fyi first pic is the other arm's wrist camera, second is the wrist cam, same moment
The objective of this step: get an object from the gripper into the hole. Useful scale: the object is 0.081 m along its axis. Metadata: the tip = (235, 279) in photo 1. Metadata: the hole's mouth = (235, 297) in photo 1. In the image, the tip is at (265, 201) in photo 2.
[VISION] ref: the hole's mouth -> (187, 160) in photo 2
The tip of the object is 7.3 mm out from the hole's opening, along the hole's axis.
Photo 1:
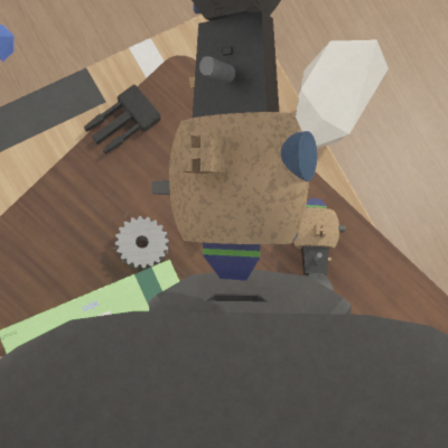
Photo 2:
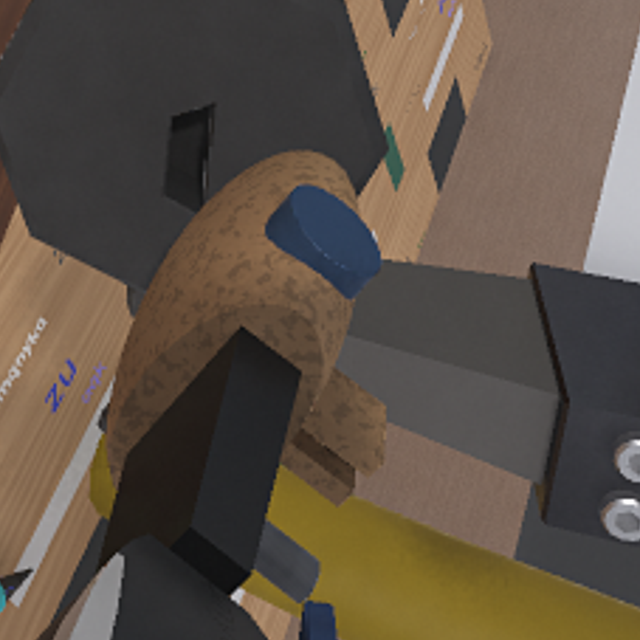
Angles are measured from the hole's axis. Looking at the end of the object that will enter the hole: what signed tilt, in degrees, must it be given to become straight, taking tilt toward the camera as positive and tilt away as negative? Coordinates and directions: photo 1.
-10.4°
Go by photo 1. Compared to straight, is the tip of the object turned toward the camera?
Yes
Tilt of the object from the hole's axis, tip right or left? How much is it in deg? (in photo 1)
0.4° right
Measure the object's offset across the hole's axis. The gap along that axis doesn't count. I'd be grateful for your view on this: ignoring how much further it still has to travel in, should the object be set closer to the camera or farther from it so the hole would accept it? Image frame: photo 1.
farther
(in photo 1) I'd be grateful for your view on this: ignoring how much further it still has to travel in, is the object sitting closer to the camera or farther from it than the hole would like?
closer
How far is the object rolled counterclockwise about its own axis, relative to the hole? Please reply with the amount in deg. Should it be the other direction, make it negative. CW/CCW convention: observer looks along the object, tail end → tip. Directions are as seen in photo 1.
-28.6
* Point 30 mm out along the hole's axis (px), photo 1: (236, 165)
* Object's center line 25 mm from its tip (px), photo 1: (235, 158)
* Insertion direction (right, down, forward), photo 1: [-0.01, 0.91, 0.42]
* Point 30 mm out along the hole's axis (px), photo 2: (180, 330)
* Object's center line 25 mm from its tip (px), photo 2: (226, 351)
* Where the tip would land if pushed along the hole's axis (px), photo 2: (262, 167)
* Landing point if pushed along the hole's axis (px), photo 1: (235, 310)
